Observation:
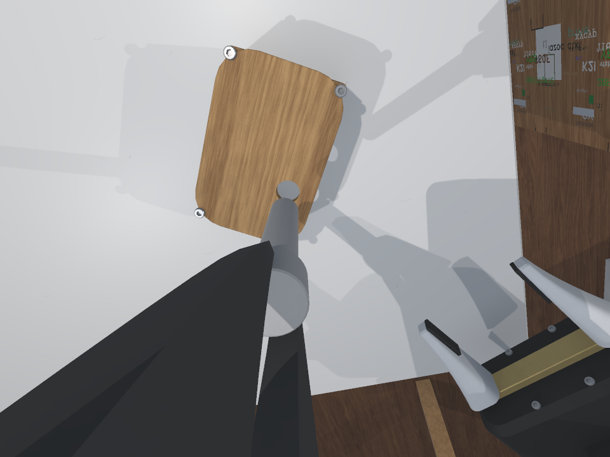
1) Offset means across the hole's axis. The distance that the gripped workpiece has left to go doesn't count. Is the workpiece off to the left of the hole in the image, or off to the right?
It's off to the right.

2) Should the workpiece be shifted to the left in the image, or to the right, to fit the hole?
It should be shifted to the left.

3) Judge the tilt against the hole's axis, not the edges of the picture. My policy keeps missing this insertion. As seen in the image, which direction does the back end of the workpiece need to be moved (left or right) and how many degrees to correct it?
Left, 2.1 degrees

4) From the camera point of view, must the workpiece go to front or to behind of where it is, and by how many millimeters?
To behind, 1.3 mm

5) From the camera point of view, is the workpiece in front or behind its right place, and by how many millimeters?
In front, 1.3 mm

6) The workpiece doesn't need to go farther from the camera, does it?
Yes, it does.

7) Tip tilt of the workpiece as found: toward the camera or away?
As found, the tip is tilted 8.1° away from the camera.

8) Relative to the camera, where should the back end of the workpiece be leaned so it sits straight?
Away from the camera

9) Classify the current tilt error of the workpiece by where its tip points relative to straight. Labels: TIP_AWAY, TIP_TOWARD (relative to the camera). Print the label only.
TIP_AWAY
